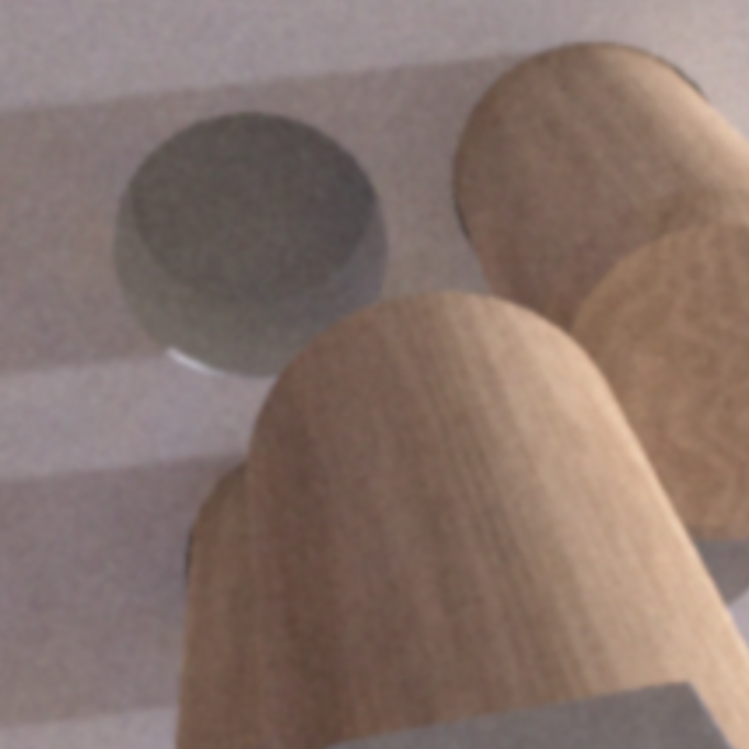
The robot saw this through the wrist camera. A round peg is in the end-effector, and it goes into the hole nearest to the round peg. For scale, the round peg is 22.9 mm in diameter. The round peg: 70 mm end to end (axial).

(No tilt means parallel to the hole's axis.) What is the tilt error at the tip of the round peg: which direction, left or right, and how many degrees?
Left, 2.8°
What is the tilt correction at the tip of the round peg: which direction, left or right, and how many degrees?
Right, 2.8°
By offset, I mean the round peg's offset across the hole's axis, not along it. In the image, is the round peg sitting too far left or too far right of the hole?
Right
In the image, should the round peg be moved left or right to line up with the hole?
Left
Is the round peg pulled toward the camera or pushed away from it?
pulled
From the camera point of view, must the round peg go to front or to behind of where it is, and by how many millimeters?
To behind, 1 mm
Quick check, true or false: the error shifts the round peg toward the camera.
True
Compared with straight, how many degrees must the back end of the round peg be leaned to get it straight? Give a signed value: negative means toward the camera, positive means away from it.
-4.4°
